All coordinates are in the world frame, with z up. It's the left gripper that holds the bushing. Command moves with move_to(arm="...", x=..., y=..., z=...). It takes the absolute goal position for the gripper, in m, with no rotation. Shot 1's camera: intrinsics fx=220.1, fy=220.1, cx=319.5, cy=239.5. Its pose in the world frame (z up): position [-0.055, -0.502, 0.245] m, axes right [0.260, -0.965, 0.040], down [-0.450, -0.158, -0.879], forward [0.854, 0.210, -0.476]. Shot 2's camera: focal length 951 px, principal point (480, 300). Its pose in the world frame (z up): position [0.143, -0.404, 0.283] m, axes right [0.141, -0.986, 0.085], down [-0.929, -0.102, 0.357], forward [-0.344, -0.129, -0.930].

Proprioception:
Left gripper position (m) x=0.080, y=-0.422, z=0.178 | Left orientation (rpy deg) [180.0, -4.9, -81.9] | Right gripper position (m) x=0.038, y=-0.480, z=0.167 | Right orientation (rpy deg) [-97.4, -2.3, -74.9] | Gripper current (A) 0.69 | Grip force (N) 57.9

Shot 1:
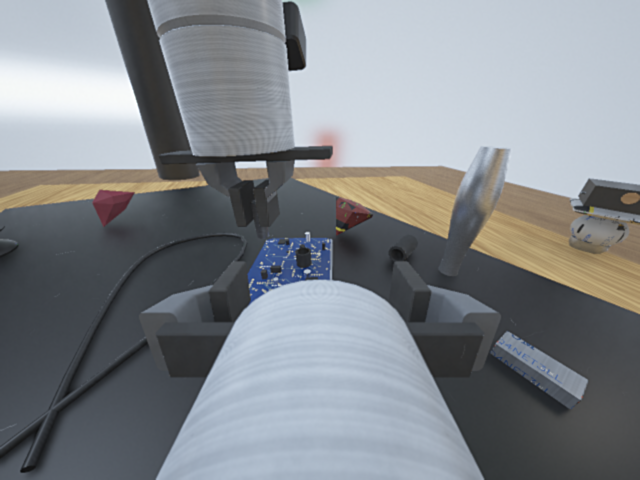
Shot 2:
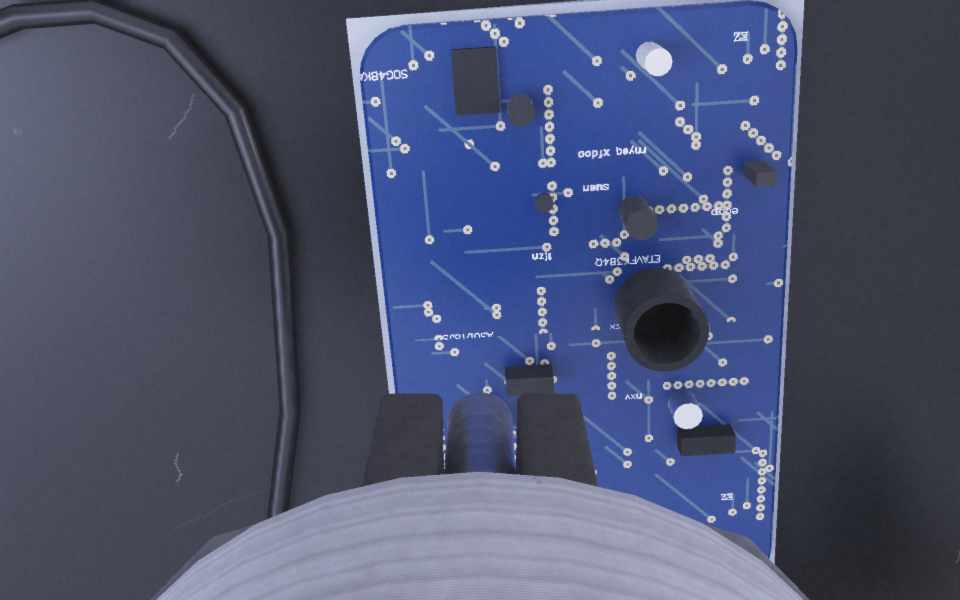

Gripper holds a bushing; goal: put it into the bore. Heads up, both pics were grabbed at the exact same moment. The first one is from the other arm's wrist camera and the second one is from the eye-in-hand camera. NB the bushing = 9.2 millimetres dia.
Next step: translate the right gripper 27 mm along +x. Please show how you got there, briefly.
Now at x=0.038, y=-0.480, z=0.167
Move by x=0.027, y=0.000, z=0.000
x: 0.038 + 0.027 = 0.065
y: -0.480 + 0.000 = -0.480
z: 0.167 + 0.000 = 0.167
Answer: move_to(arm="right", x=0.065, y=-0.480, z=0.167)
